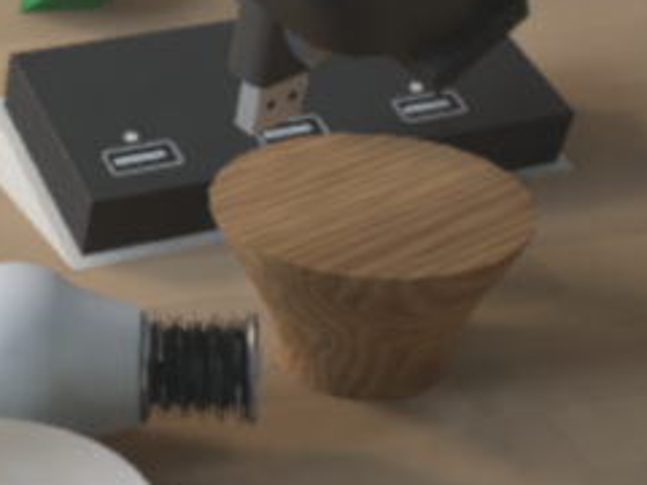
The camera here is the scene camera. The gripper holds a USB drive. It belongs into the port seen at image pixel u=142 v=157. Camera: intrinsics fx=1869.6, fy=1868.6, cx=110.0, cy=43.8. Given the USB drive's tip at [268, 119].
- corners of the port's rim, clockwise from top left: [105, 154], [168, 142], [180, 161], [115, 173]
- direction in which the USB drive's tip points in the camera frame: [-0.10, 0.82, 0.57]
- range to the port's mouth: 33.5 cm
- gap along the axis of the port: 10.8 mm
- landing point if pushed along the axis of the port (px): [257, 164]
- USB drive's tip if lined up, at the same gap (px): [151, 112]
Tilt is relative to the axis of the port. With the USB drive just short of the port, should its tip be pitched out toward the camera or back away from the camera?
Back away from the camera
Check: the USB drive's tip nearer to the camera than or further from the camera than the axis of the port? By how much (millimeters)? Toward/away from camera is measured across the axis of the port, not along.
further, 5.0 mm
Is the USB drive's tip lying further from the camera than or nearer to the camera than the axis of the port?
further
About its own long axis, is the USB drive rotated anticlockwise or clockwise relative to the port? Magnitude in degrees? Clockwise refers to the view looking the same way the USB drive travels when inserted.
anticlockwise, 16 degrees
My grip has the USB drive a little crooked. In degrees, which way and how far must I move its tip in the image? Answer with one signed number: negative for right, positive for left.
3°
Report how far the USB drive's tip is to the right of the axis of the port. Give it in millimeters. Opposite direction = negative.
20.3
